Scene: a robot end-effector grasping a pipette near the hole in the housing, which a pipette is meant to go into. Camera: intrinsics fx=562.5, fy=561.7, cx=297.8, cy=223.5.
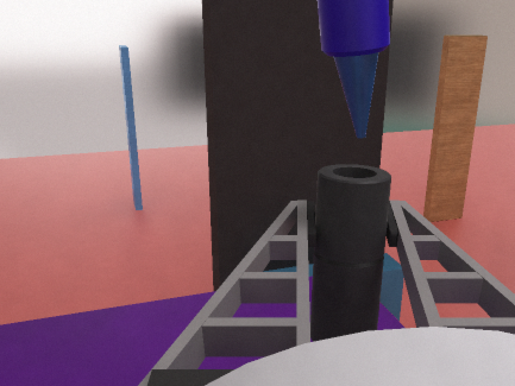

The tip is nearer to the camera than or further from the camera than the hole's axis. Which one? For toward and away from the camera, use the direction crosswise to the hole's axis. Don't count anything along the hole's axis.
nearer
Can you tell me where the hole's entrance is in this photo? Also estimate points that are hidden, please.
(354, 172)
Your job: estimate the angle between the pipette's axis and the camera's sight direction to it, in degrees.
74°
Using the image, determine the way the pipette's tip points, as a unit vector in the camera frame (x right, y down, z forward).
[0.10, 0.91, 0.41]
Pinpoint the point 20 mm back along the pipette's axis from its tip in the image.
(355, 38)
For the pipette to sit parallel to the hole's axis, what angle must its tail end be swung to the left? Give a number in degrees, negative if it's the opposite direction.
-7
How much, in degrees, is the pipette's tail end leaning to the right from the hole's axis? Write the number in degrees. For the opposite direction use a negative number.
-7
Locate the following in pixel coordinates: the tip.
(361, 137)
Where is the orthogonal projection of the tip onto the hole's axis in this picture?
(357, 133)
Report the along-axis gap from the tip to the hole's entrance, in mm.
8.6 mm
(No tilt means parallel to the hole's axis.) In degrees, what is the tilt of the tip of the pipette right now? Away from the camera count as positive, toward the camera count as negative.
+6°
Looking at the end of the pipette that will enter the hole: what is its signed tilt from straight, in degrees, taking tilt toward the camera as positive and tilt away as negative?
-6°
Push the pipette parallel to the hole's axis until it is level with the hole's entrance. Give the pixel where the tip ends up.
(358, 176)
